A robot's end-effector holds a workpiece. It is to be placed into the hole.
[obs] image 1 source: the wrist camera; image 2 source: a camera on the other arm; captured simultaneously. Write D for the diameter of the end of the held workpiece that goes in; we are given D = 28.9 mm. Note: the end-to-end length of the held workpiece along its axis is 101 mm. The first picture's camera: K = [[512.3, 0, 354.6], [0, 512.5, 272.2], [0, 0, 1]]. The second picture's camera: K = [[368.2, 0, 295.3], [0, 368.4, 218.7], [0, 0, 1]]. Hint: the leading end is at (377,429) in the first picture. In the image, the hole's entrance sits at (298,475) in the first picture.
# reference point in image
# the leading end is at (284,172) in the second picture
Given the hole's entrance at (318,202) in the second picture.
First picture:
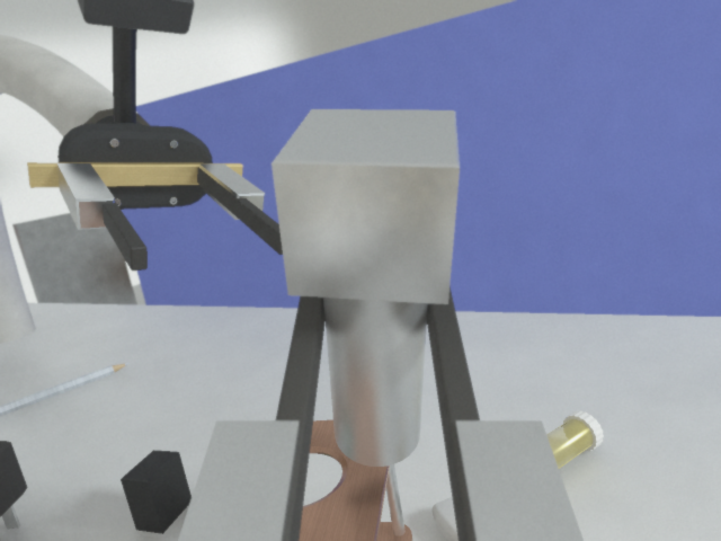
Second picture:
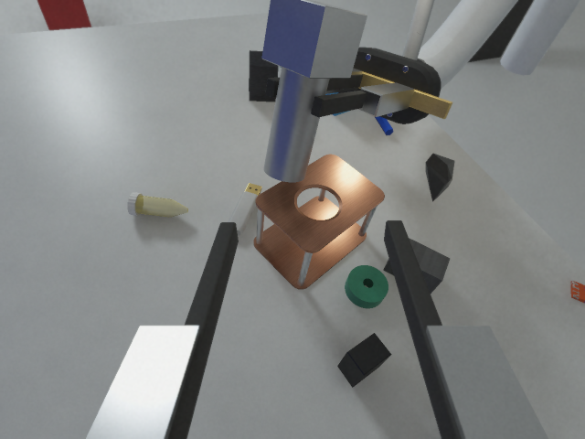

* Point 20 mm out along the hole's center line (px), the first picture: (287,423)
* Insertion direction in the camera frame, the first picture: [0.16, 0.96, 0.24]
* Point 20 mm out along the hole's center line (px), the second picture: (323,182)
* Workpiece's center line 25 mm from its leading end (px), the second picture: (292,137)
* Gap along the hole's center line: 11.3 mm
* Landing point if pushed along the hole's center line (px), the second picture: (283,183)
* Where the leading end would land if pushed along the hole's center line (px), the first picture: (382,458)

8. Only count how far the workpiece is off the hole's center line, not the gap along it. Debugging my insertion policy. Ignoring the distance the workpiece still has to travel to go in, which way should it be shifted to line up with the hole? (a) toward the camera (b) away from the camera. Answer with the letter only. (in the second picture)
a

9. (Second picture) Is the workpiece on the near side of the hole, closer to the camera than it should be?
No

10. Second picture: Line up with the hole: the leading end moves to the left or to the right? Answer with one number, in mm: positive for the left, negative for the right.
-26.5

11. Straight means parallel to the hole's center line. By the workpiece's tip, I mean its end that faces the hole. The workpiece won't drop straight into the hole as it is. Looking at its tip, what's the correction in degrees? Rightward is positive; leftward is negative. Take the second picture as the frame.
+3°

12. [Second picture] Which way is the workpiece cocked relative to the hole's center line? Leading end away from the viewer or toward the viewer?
Toward
